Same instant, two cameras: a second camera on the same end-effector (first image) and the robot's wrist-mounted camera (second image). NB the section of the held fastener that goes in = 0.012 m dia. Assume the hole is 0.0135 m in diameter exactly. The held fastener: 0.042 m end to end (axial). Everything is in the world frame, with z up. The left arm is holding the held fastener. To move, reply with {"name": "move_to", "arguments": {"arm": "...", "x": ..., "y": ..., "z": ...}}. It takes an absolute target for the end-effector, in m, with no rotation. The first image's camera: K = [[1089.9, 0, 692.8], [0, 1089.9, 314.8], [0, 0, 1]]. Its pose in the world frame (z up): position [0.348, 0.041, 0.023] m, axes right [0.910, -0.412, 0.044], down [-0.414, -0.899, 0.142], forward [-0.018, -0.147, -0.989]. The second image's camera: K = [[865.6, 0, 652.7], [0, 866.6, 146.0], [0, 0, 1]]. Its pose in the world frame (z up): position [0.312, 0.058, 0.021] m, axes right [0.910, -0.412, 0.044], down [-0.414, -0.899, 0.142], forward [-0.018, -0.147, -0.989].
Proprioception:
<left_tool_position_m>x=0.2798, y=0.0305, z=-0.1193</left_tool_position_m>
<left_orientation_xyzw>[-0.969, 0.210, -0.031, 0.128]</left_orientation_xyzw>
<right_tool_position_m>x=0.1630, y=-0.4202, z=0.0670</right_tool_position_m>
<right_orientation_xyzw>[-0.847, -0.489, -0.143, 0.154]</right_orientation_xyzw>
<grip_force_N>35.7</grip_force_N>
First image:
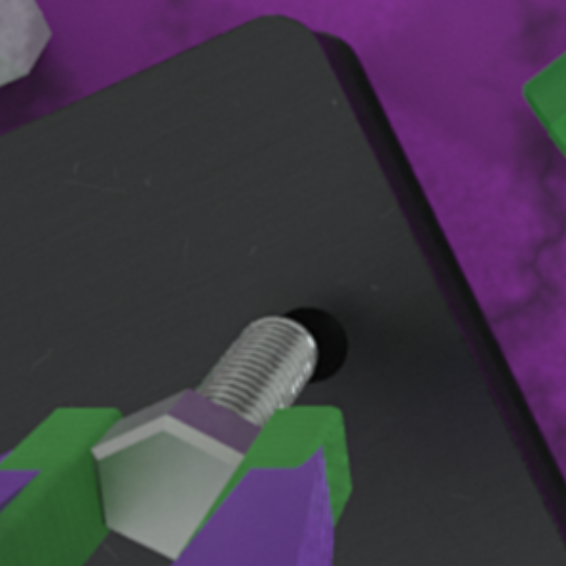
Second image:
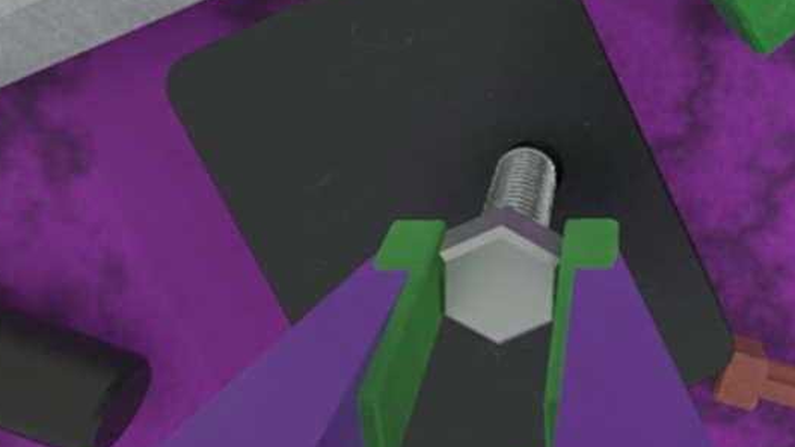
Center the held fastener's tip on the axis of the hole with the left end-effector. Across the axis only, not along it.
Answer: {"name": "move_to", "arguments": {"arm": "left", "x": 0.2789, "y": 0.0289, "z": -0.1193}}
